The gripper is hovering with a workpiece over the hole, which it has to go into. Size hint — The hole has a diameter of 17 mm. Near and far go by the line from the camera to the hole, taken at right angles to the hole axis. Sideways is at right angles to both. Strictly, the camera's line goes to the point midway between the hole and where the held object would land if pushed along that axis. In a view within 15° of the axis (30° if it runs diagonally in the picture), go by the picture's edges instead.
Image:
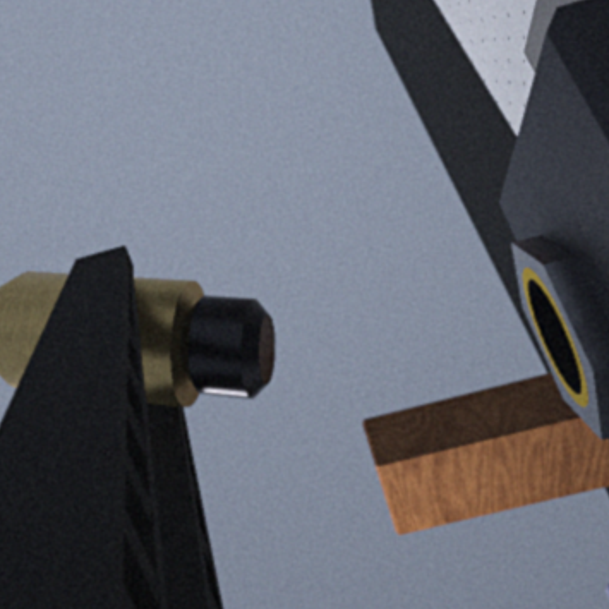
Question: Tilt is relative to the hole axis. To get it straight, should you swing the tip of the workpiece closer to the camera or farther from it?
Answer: farther
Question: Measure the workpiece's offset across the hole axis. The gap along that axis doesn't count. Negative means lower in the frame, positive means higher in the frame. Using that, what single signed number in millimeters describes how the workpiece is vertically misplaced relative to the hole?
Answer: +9 mm
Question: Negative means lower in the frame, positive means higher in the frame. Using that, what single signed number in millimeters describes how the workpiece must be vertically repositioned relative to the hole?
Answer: -9 mm
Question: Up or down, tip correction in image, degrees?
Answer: Up 18°
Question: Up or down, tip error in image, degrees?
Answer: Down 18°
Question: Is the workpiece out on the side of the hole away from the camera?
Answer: Yes
